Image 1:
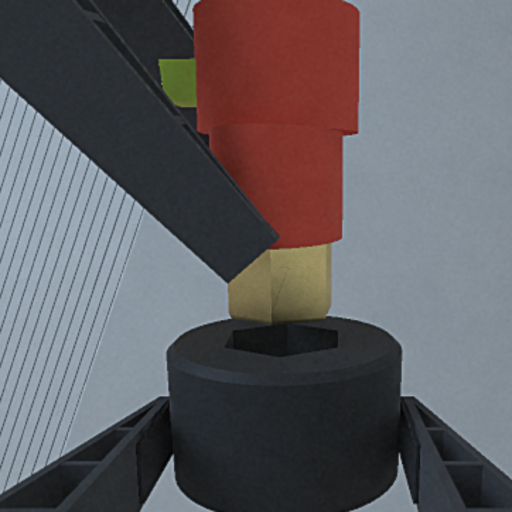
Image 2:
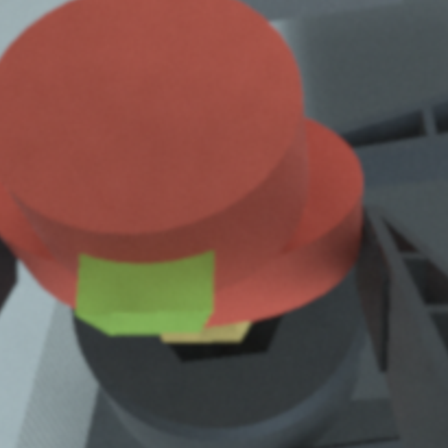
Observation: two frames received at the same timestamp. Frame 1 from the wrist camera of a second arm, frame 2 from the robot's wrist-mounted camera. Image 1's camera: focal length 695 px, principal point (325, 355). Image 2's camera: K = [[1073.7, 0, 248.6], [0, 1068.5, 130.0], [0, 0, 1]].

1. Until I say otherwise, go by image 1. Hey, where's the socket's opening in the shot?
(283, 338)
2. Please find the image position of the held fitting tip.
(281, 314)
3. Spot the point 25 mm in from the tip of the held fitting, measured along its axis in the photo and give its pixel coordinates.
(280, 213)
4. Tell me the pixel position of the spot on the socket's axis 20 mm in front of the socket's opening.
(282, 259)
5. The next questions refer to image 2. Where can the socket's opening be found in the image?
(217, 288)
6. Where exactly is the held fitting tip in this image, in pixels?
(204, 281)
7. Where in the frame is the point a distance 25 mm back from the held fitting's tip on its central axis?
(186, 230)
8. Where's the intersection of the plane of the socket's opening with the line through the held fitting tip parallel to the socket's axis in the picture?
(206, 291)
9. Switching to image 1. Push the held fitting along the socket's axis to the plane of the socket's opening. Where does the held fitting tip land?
(282, 336)
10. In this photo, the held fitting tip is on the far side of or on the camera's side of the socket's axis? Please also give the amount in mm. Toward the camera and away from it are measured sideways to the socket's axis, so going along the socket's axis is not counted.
2.1 mm to the far side
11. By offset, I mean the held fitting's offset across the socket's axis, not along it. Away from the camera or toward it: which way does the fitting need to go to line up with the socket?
toward
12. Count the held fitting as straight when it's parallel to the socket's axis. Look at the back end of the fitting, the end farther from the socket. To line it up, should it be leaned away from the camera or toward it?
Toward it
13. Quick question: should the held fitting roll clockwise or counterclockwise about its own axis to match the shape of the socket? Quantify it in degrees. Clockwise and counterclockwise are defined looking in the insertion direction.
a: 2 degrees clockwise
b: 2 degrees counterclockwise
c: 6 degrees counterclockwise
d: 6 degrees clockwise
c
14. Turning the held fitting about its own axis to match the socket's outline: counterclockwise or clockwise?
Counterclockwise
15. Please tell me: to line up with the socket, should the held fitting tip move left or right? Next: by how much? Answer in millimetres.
0.3 mm right
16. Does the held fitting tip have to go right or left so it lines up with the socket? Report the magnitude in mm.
0.3 mm right
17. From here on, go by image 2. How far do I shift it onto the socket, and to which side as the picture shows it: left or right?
2.1 mm to the right
